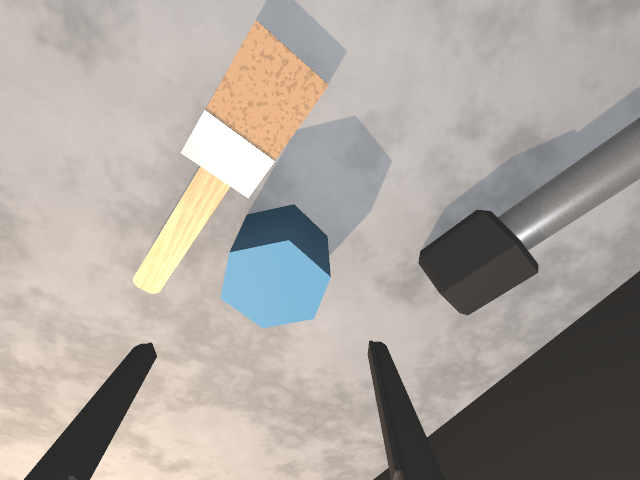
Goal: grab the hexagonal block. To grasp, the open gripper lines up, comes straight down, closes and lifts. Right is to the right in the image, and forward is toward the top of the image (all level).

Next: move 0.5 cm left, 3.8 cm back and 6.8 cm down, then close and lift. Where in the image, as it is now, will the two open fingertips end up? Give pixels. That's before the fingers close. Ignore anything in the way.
[215, 301] and [338, 301]

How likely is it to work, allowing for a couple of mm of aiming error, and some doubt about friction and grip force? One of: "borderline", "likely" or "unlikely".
borderline
